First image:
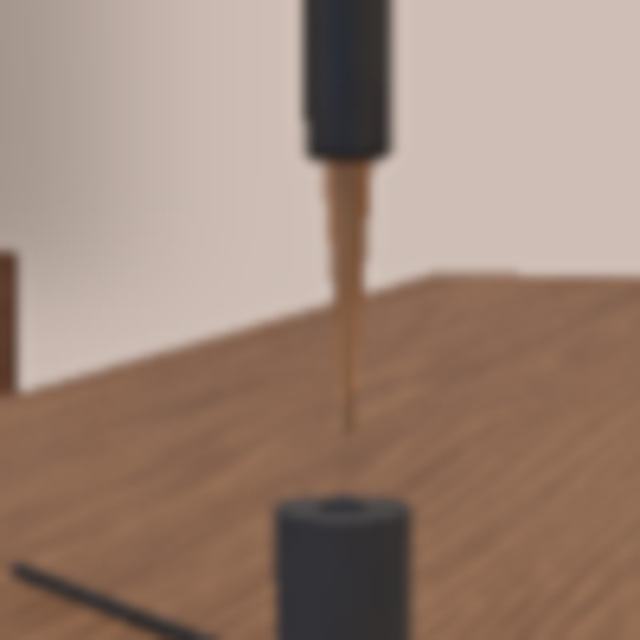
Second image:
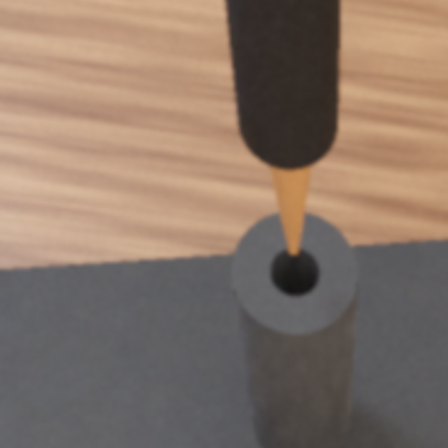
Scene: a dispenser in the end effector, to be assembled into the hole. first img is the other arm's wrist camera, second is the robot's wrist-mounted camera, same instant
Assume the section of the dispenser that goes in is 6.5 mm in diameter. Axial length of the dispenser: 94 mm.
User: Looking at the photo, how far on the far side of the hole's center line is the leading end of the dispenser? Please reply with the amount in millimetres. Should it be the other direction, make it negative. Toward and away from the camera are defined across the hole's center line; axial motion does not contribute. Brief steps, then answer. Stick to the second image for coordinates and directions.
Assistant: The second image: lower end at (293,249), hole at (294,272)
The first image: lower end at (348,434), hole at (343,507)
Let g be the gap along the axis, d the offset away from the second image's camera, and s the offset to the right in the second image
s ≈ 0.0 mm
In the second image it looks 2.8 mm out along the axis: 0.37 g + 0.93 d = 2.8
In the first image it looks 9.1 mm out along the axis: 0.98 g + 0.03 d + 0.19 s = 9.1
Solving: g = 9.3 mm, d = -0.7 mm
Final answer: -0.7

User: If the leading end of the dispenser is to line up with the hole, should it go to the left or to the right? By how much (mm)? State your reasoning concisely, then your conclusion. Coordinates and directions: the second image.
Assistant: Lower end at (293,249), hole at (294,272)
Gap along the axis ≈ 9.3 mm
Pushed straight in, it lands at (294,277)
Its miss has a component of 0.3 px to the left
Scale that way ≈ 7.23 px/mm
Offset = 0.3 / 7.23 = 0.0 mm
Final answer: 0.0 mm

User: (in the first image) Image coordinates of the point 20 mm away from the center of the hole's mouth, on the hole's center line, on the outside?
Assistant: (342,348)

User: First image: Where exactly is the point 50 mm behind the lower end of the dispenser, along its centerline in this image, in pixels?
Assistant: (347,31)

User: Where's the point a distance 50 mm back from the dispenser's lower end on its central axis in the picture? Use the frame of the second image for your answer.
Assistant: (285,49)

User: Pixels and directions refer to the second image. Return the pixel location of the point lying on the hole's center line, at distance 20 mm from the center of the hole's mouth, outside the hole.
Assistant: (292,209)

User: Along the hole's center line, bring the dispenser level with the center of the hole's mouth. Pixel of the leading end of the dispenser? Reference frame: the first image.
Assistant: (348,507)

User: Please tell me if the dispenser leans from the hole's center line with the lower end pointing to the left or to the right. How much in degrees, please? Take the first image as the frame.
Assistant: 0°
